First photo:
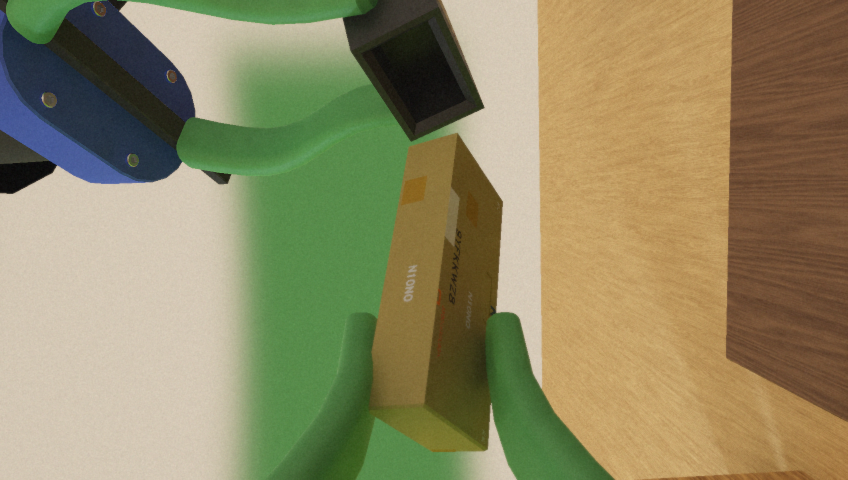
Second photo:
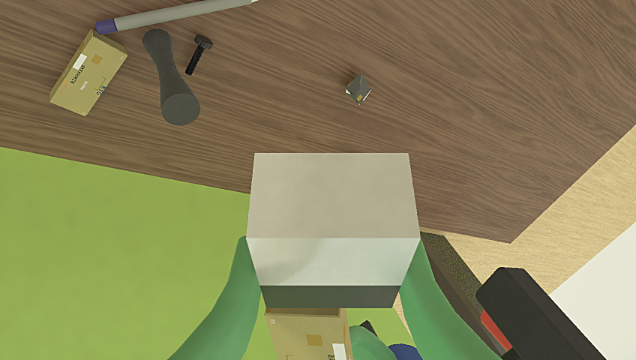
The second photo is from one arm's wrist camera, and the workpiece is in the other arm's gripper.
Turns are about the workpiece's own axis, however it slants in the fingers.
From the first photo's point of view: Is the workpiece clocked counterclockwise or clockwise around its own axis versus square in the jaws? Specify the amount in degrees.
Counterclockwise, 29.1 degrees
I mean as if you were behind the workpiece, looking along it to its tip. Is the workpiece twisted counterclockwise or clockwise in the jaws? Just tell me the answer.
Counterclockwise
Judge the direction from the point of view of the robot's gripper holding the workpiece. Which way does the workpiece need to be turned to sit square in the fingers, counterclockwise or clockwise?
Clockwise
